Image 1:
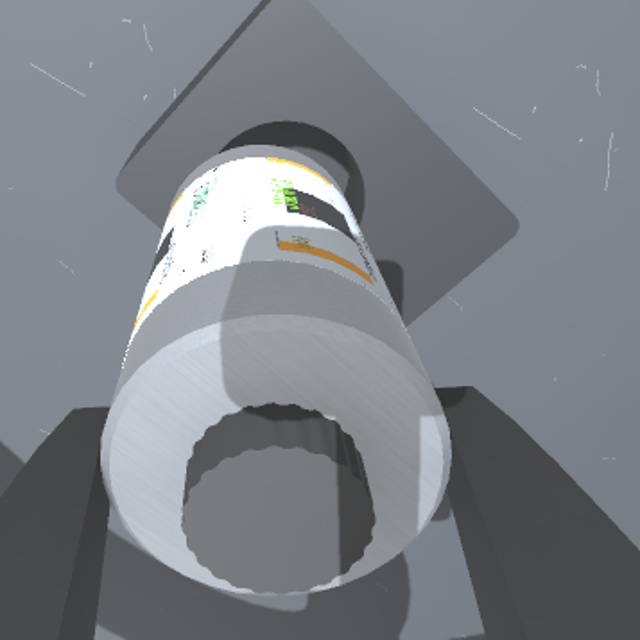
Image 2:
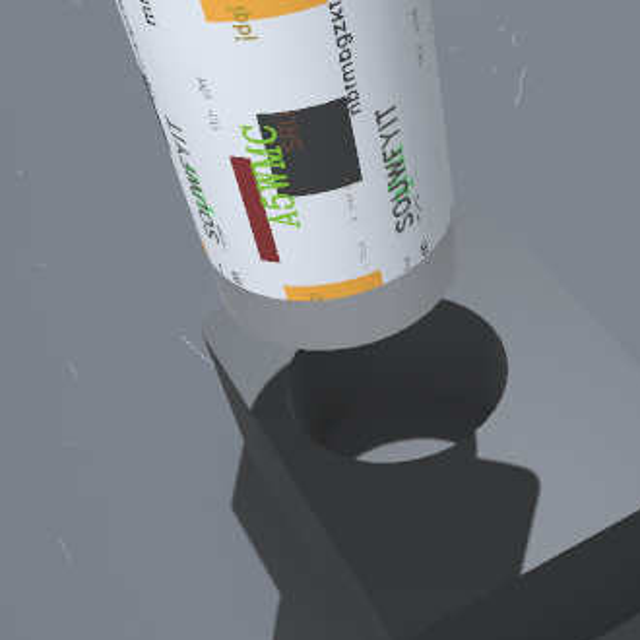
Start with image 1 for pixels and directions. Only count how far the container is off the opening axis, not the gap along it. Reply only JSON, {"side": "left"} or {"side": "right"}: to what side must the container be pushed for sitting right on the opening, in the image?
{"side": "right"}
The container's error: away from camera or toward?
Toward the camera.
